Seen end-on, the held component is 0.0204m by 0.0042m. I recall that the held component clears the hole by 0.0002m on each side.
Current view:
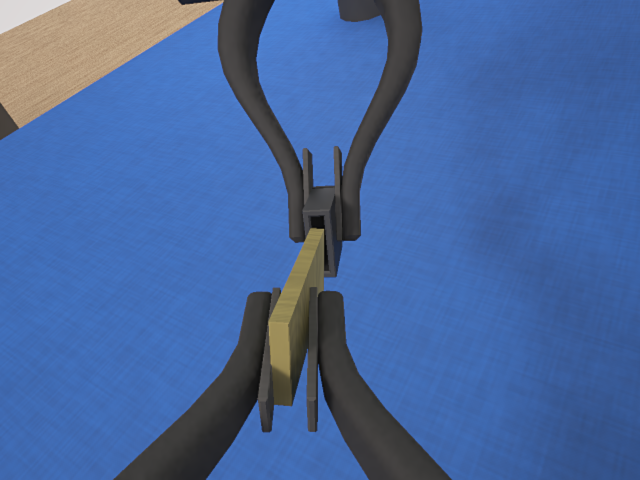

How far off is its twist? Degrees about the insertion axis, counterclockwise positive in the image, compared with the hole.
-5

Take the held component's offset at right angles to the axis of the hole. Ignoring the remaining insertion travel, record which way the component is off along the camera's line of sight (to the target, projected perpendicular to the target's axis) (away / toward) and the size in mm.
Toward, 1.8 mm

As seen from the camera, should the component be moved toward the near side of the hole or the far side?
far

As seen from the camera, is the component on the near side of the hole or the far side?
near

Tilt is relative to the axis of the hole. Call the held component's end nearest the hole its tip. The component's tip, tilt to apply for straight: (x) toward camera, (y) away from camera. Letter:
x

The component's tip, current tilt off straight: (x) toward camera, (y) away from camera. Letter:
y
